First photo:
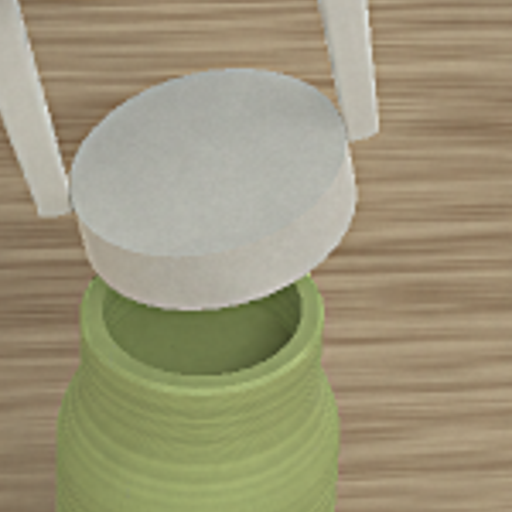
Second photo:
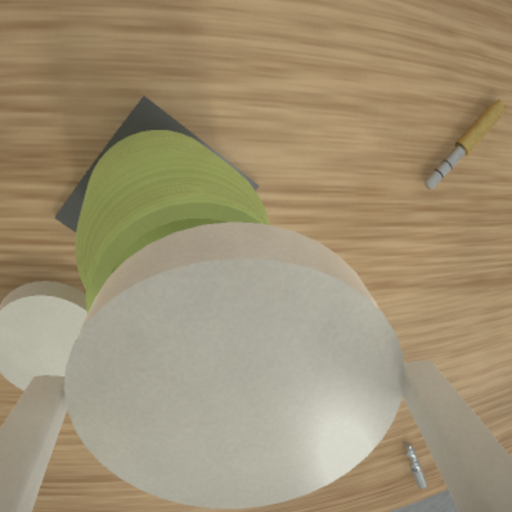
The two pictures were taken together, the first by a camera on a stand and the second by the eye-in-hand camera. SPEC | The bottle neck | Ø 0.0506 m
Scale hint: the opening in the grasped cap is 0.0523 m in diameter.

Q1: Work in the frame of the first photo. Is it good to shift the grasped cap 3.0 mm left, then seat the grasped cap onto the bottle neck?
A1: No. Swing the grasped cap's back end 11.7° right and 3.0° away from the camera, pivoting on its leading end. Then make that move, and slide it straight on.
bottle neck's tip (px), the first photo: [202, 307]
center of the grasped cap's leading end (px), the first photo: [220, 212]
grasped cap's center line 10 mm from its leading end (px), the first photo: [212, 175]
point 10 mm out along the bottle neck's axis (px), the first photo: [204, 270]
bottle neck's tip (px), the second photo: [194, 302]
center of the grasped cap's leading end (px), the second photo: [233, 361]
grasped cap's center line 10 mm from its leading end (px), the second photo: [235, 396]
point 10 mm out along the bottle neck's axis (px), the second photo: [202, 323]
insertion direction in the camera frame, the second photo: [-0.23, -0.24, 0.94]
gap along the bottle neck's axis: 25.0 mm
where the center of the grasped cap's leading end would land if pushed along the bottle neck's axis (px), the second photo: [206, 301]
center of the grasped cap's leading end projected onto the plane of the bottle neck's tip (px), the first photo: [217, 306]
